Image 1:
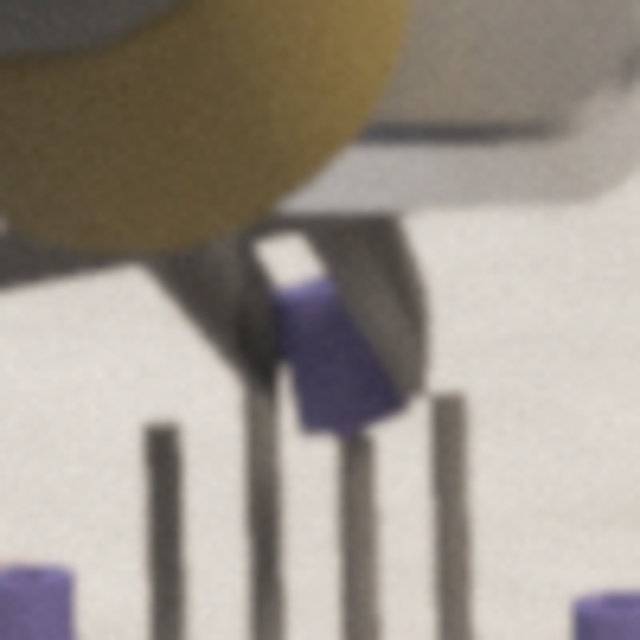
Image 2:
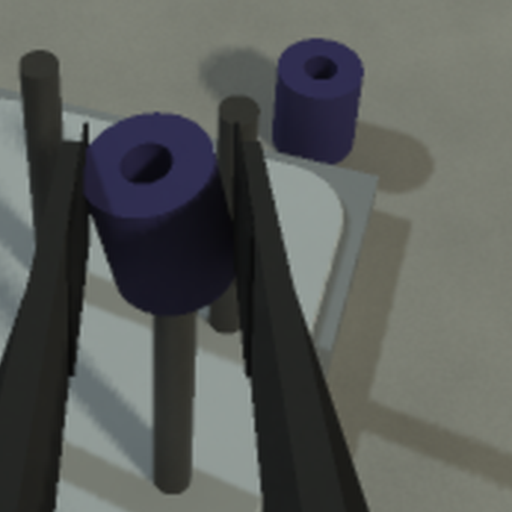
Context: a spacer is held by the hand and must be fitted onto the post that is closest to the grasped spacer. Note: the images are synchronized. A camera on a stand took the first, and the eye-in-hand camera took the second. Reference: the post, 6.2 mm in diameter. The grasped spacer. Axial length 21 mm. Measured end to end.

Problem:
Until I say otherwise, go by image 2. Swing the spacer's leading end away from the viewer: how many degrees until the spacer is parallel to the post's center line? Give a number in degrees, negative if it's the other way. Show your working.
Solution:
Leading end at (176, 264)
20 mm back along its center line: (147, 167)
If it were straight, that would be at (178, 164)
The difference has a component of 1.1 px toward the viewer
At about 6.08 px/mm, that's 1.1 / 6.08 = 0.2 mm
Its back end leans asin(0.2 / 20) = 1° that way, so its leading end points away from the viewer
=> -1
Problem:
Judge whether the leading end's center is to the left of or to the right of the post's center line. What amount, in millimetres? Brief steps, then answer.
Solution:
Leading end at (176, 264), post at (175, 273)
Gap along the axis ≈ 2.2 mm
Pushed straight on, it lands at (176, 274)
Its miss has a component of 0.6 px to the right
Scale that way ≈ 7.47 px/mm
Offset = 0.6 / 7.47 = 0.1 mm
=> Right, 0.1 mm
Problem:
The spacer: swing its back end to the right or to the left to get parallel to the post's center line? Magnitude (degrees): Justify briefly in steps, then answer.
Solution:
Leading end at (176, 264)
20 mm back along its center line: (147, 167)
If it were straight, that would be at (178, 164)
The difference has a component of 31.0 px to the left
At about 8.11 px/mm, that's 31.0 / 8.11 = 3.8 mm
Its back end leans asin(3.8 / 20) = 11° that way, so its leading end points to the right
=> Right, 11°
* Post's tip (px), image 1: (355, 437)
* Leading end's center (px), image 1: (355, 422)
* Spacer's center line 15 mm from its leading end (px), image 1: (333, 320)
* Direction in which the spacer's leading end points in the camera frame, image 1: [0.22, 0.98, -0.03]
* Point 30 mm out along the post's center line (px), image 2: (178, 121)
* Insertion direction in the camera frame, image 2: [-0.01, 0.72, 0.69]
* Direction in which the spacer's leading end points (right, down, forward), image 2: [0.18, 0.71, 0.69]
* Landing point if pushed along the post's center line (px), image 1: (356, 437)
